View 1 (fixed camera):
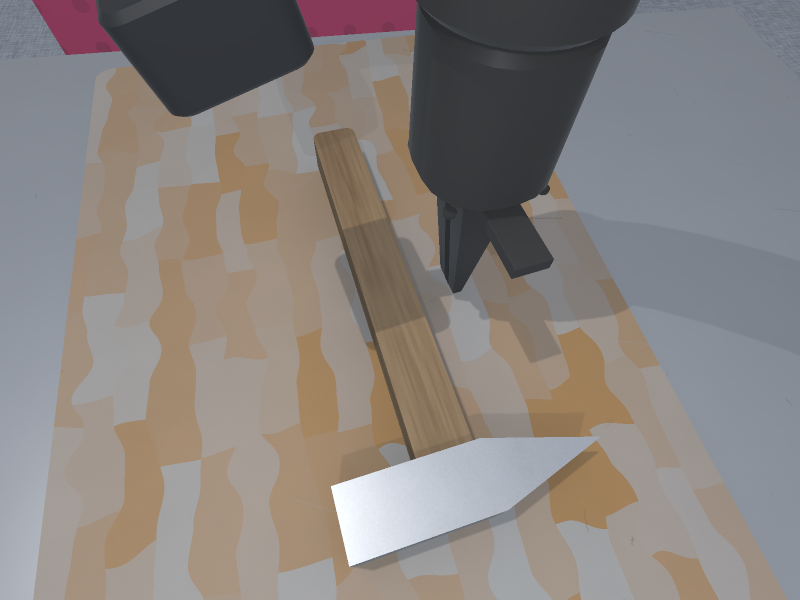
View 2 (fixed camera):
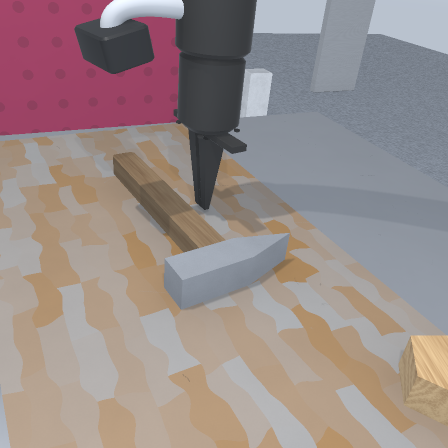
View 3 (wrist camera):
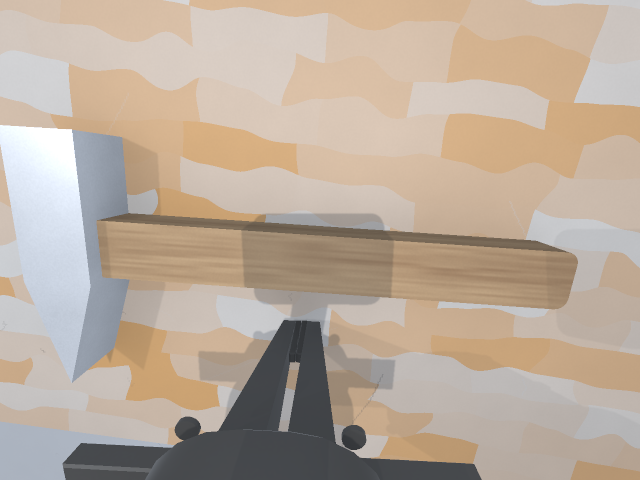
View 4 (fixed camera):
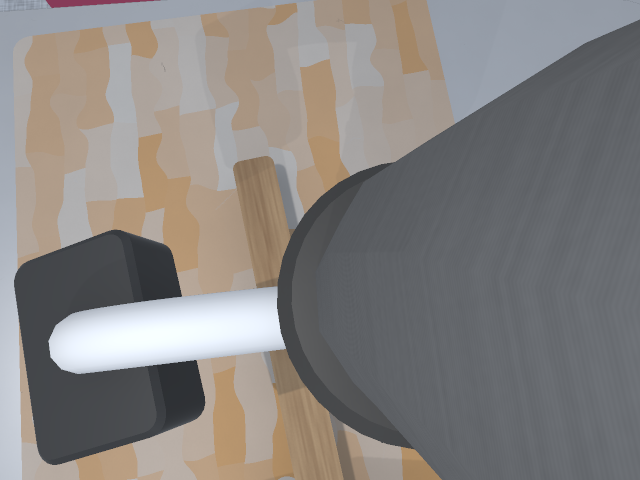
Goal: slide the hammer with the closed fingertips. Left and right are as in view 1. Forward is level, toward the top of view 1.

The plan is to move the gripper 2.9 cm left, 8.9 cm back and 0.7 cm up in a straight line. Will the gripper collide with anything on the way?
Yes
